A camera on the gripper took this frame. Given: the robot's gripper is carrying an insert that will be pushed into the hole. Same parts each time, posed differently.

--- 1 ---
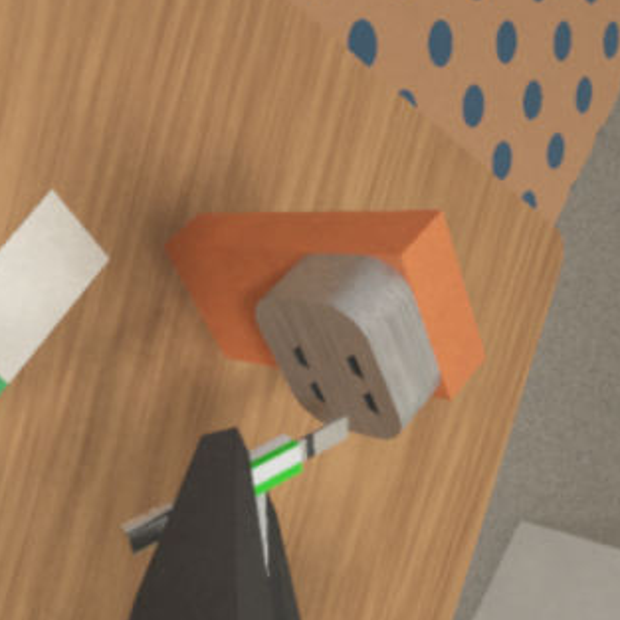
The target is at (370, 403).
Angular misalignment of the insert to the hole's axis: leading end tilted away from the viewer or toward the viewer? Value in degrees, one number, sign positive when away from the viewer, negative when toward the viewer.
+7
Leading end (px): (344, 425)
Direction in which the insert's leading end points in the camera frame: [0.81, -0.44, 0.40]

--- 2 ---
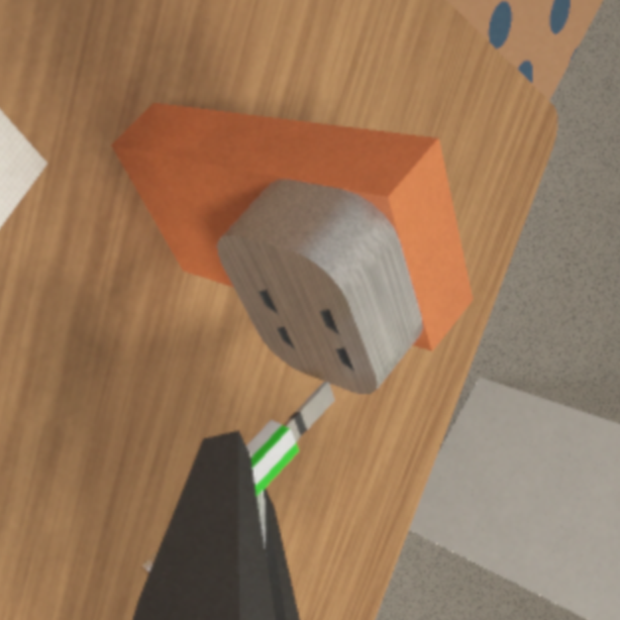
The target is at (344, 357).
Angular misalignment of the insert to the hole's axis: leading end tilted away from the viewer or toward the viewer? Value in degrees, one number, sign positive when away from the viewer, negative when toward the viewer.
+5
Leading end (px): (328, 389)
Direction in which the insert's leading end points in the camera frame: [0.65, -0.70, 0.29]
